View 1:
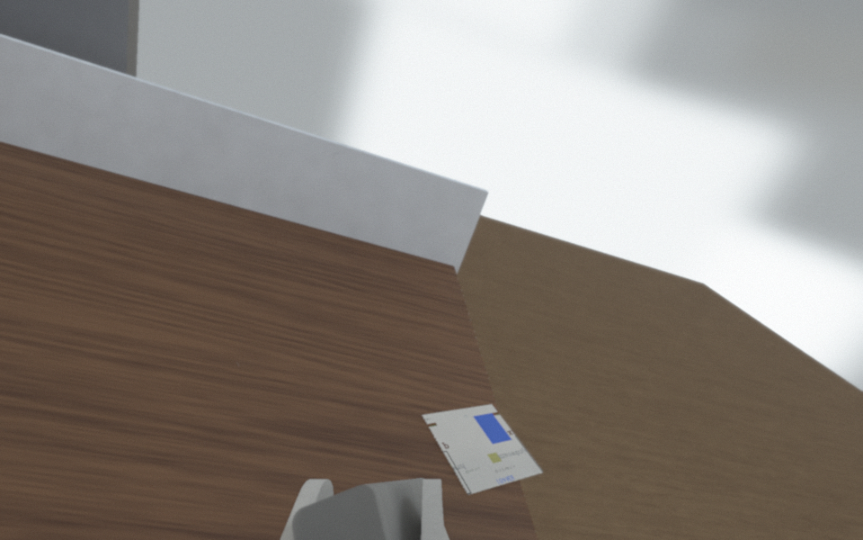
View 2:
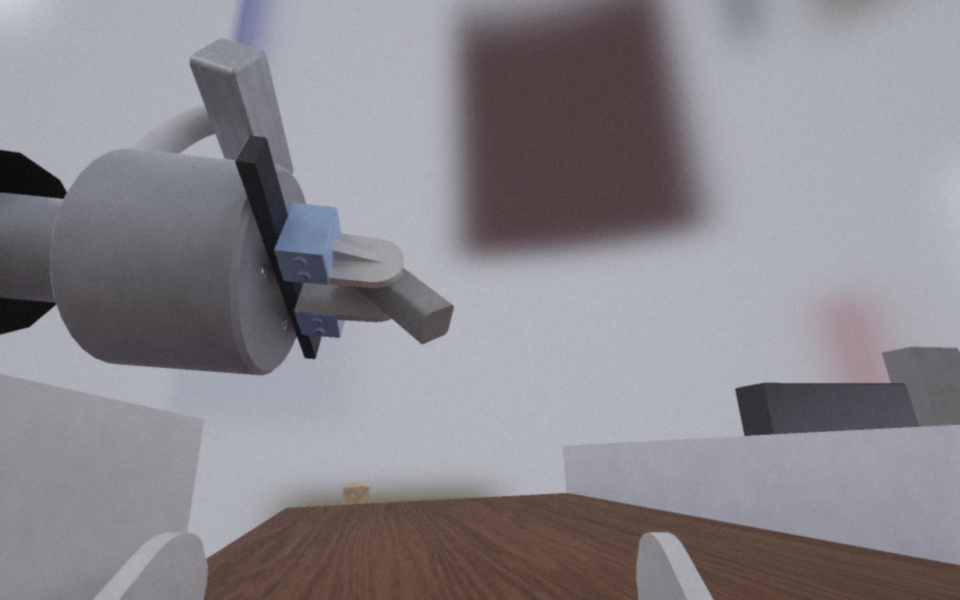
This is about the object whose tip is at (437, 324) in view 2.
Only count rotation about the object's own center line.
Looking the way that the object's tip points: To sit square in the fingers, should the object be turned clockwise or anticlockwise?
Clockwise
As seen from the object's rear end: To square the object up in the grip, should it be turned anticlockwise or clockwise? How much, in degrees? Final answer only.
19 deg clockwise
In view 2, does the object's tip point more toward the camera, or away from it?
Toward
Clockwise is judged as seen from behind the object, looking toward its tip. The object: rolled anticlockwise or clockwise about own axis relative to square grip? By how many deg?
19 deg anticlockwise
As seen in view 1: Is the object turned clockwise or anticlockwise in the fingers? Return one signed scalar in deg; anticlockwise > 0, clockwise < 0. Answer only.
19
